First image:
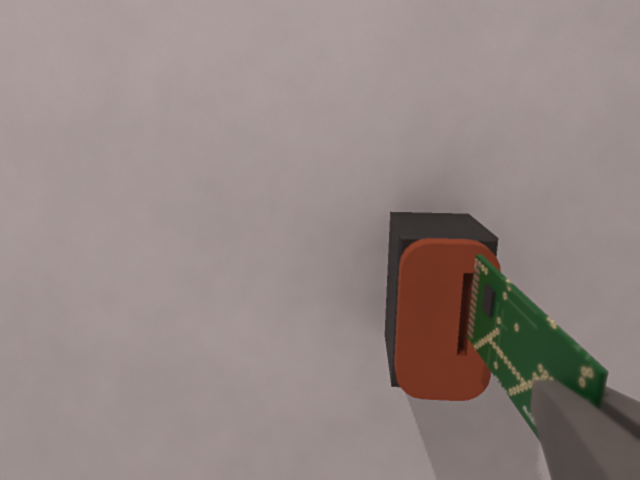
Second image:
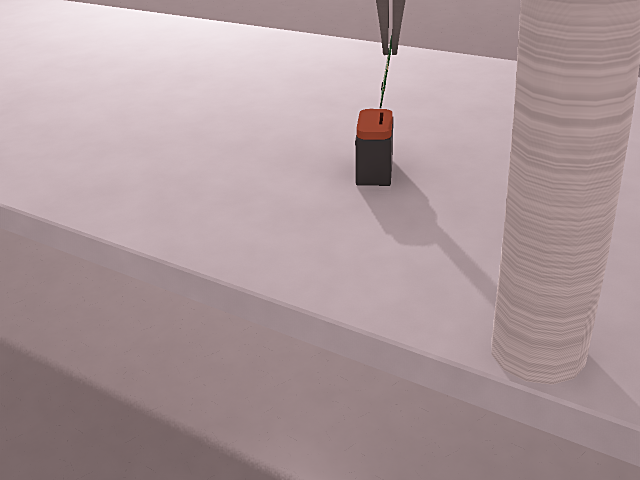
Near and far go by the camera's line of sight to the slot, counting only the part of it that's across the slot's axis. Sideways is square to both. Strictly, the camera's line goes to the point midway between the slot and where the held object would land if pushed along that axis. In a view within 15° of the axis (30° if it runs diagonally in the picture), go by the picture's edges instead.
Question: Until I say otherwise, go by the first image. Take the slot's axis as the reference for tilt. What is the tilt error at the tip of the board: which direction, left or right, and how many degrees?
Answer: Left, 4.1°
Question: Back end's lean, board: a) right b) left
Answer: a
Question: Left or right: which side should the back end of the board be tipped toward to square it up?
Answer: Left
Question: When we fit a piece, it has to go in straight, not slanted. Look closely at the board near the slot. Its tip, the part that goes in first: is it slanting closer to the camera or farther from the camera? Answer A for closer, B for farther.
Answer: A
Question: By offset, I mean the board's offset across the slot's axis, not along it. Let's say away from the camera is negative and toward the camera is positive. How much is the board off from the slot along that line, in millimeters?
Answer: +9.1 mm
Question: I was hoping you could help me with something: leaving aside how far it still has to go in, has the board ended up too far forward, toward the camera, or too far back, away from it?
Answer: forward
